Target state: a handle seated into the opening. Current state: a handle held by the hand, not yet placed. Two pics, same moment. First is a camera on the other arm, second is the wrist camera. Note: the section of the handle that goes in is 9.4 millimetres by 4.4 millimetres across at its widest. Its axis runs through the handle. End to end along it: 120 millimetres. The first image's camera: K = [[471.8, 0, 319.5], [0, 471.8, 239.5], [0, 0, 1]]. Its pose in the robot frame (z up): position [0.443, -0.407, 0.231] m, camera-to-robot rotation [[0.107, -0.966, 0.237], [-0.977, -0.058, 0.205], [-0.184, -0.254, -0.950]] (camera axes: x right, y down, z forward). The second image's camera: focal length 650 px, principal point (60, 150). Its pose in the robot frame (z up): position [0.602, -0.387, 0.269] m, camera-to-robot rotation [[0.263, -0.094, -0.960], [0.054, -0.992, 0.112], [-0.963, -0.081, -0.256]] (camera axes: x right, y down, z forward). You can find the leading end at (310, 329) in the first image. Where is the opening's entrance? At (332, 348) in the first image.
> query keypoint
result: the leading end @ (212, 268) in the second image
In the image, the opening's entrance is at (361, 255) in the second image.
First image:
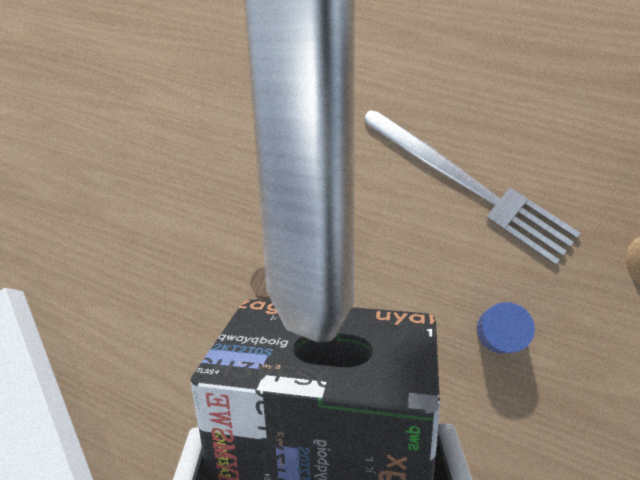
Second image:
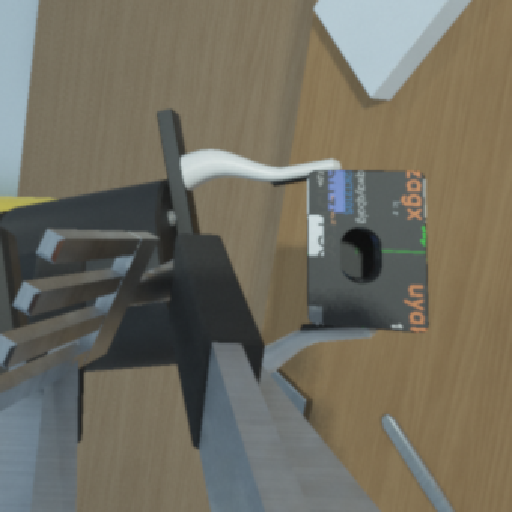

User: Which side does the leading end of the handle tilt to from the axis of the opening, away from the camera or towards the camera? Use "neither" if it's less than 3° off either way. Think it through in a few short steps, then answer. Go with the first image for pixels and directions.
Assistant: Leading end at (310, 329)
20 mm back along its center line: (302, 126)
If it were straight, that would be at (301, 126)
The difference has a component of 0.4 px away from the camera
At about 2.03 px/mm, that's 0.4 / 2.03 = 0.2 mm
Its back end leans asin(0.2 / 20) = 1° that way, so its leading end points towards the camera
Answer: neither
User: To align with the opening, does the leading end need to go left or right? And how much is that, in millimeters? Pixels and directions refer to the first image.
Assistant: right, 2.9 mm
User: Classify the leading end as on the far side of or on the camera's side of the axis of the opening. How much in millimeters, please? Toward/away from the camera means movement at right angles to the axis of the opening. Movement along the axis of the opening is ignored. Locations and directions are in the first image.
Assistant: camera's side, 36.8 mm
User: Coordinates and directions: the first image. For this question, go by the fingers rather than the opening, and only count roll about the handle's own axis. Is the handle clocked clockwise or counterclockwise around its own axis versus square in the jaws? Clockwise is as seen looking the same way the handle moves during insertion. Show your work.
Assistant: Across its leading end, its midline runs from (288, 321) to (333, 338)
Square in the fingers, that would run from (282, 327) to (338, 332)
So it's rolled about 24° clockwise
Answer: clockwise
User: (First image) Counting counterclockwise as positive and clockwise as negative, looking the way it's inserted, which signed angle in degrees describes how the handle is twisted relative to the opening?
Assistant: -24°
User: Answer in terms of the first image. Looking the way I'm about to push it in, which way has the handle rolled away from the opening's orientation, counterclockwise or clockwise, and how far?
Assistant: Clockwise, 24°.
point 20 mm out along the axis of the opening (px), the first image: (330, 255)
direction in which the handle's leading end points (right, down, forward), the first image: [0.02, 0.92, 0.38]
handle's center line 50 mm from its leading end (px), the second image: (172, 279)
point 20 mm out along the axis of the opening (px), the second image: (364, 257)
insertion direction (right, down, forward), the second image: [0.38, 0.12, 0.92]
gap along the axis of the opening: 29.0 mm
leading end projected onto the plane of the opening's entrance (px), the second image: (228, 264)
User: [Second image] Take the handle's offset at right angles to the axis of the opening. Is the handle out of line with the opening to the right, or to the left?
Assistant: left
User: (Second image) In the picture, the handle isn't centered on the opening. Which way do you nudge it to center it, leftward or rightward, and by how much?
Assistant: Rightward, 36.8 mm
